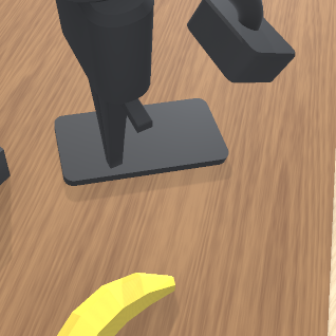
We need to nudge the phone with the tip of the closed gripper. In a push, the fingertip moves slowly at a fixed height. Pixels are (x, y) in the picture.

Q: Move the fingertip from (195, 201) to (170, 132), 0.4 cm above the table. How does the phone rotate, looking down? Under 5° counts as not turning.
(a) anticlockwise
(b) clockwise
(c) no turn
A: a
